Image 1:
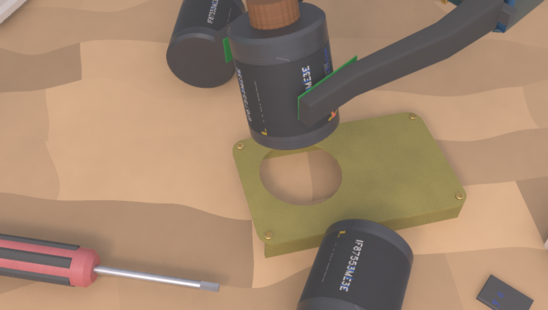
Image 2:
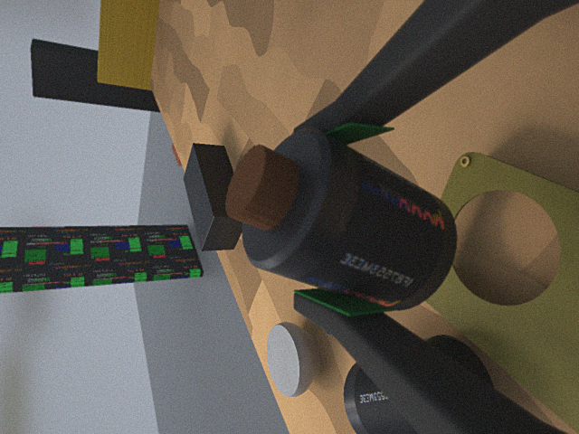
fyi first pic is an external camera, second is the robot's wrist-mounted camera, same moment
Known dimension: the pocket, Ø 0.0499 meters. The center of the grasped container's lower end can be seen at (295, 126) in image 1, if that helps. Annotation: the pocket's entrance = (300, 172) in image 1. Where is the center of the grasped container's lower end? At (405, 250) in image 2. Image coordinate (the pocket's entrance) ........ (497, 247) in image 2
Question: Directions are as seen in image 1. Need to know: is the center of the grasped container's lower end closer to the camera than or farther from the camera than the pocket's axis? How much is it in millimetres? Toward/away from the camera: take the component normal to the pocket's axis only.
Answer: closer, 7.0 mm

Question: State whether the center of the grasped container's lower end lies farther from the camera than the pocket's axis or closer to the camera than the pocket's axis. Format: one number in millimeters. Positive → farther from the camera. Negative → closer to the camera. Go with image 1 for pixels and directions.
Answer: -7.0

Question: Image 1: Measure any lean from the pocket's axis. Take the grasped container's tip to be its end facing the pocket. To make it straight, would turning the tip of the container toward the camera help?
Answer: No

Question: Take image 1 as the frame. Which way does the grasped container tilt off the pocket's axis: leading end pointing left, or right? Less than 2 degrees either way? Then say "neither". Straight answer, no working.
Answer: right

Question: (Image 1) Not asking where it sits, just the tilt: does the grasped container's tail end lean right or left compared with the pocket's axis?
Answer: left
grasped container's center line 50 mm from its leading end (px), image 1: (279, 40)
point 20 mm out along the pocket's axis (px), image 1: (303, 149)
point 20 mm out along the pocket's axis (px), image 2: (467, 249)
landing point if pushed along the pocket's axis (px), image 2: (477, 245)
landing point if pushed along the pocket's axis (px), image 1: (289, 180)
